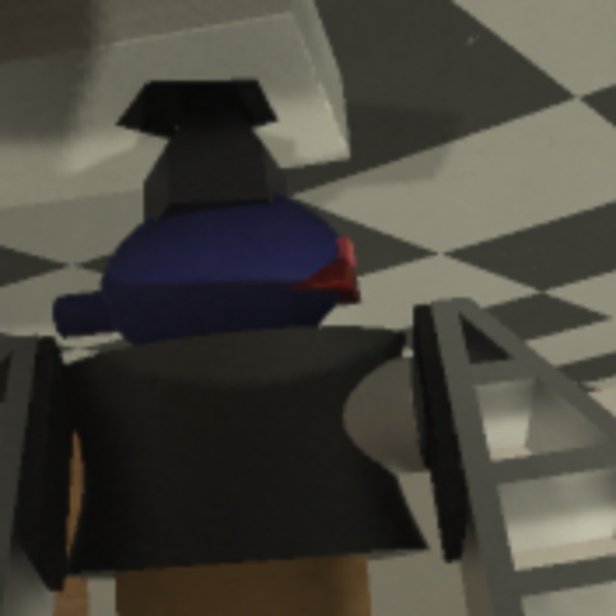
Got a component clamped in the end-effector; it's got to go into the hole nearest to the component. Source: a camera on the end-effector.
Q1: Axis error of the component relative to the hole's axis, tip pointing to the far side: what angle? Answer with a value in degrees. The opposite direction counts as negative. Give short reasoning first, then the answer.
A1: If it were straight, the component would be seen about 66° from end-on
It's seen about 64° from end-on
Its back end leans 66 - 64 = 2° to the near side, so its tip points to the far side
=> 2
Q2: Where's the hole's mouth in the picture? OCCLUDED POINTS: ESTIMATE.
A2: (198, 112)
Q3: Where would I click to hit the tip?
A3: (212, 126)
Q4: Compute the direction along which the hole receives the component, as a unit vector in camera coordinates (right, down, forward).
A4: [-0.08, -0.88, 0.47]
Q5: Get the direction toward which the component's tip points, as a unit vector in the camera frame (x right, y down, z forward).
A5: [-0.07, -0.86, 0.50]
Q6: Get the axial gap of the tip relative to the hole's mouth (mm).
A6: 1.5
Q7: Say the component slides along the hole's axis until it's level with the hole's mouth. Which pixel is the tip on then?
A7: (212, 115)
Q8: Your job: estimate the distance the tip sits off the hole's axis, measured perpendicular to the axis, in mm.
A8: 2.0
